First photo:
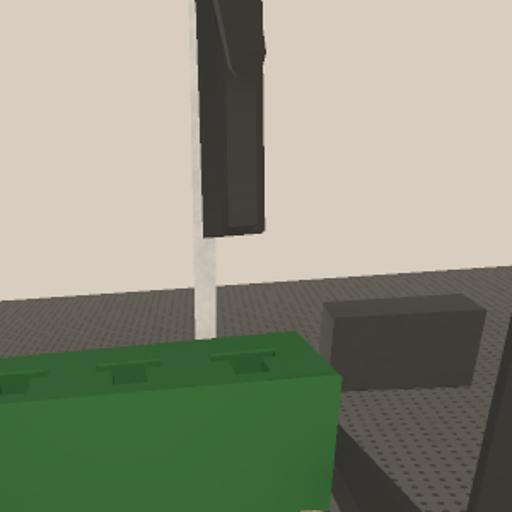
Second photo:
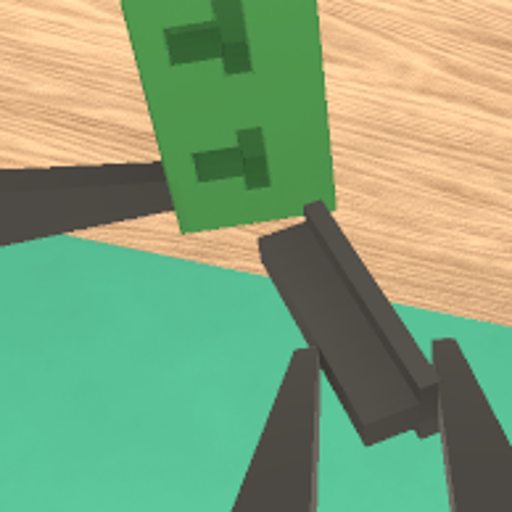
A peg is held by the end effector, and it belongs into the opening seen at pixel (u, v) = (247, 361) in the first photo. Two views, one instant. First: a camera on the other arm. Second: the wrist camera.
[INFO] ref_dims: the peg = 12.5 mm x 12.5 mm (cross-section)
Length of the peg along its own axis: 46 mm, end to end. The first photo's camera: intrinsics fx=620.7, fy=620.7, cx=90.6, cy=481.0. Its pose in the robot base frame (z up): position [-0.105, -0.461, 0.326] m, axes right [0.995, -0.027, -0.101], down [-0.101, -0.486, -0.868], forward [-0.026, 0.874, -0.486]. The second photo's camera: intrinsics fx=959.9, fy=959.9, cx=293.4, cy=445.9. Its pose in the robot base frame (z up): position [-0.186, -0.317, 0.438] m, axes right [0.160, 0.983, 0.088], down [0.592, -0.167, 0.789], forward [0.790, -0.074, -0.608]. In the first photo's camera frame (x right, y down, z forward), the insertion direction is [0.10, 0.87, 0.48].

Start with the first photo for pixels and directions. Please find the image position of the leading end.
(237, 231)
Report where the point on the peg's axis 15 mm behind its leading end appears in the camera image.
(235, 152)
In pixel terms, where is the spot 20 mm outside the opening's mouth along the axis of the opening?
(249, 263)
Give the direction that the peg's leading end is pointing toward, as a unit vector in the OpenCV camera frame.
[0.07, 0.97, 0.22]
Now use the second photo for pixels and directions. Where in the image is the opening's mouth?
(230, 164)
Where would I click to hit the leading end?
(291, 238)
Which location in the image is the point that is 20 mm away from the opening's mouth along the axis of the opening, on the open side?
(237, 231)
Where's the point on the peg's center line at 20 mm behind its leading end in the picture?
(336, 311)
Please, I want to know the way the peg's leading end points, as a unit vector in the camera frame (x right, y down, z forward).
[-0.37, -0.73, 0.58]
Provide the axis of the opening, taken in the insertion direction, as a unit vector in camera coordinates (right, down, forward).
[-0.10, -0.79, 0.61]
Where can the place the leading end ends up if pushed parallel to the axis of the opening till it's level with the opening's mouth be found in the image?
(279, 153)
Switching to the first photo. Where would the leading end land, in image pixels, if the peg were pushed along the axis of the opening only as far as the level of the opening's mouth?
(236, 348)
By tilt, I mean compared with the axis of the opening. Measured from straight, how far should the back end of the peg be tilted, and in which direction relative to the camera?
16°, toward the camera
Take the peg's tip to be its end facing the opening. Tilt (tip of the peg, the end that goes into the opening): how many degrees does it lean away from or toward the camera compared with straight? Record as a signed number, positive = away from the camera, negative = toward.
-16°
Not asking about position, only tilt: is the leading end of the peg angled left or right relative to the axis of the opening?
right
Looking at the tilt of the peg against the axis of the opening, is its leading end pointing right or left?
right
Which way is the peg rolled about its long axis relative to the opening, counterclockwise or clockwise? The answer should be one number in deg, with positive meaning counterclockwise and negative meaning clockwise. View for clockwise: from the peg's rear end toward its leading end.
0
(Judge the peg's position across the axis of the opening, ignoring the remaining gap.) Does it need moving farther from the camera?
No.
